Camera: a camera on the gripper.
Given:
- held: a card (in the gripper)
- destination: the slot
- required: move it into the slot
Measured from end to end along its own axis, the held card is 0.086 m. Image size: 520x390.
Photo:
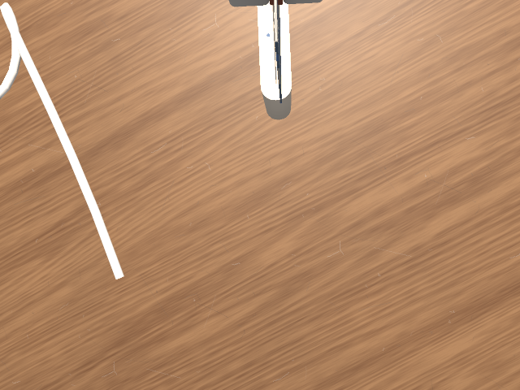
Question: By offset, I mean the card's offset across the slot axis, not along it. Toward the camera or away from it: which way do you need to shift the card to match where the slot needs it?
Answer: Away
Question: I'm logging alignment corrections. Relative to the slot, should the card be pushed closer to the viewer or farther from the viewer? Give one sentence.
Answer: It should be pushed farther from the viewer.
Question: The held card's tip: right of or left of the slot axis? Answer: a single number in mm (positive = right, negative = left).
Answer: +1.8
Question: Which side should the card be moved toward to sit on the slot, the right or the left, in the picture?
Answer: left
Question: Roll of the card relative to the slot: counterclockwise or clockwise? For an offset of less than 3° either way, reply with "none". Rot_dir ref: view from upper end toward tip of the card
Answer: none
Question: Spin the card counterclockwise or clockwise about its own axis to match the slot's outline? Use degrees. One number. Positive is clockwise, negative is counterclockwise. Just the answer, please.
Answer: -1
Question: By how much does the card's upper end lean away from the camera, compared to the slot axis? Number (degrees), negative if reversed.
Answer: 0
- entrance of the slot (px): [275, 34]
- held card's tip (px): [279, 49]
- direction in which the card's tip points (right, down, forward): [0.06, 0.01, 1.00]
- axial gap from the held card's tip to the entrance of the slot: 28.0 mm
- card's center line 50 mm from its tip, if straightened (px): [277, 5]
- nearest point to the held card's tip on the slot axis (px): [273, 14]
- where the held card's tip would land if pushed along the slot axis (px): [280, 66]
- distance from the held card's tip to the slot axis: 18.3 mm
